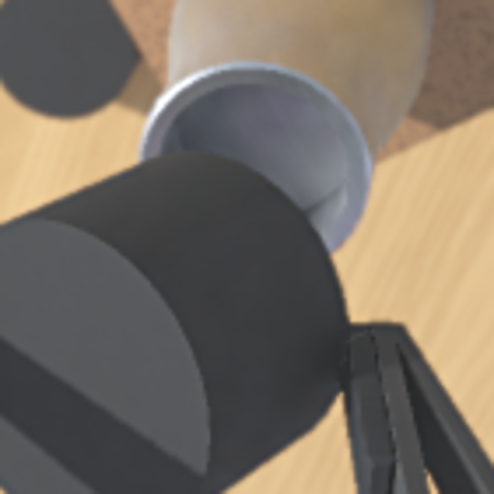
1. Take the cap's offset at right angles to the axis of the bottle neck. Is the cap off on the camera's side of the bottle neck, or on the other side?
the other side
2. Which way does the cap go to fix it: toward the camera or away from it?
Toward the camera, 4 mm.
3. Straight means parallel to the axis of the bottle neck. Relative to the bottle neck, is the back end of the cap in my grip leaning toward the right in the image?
No
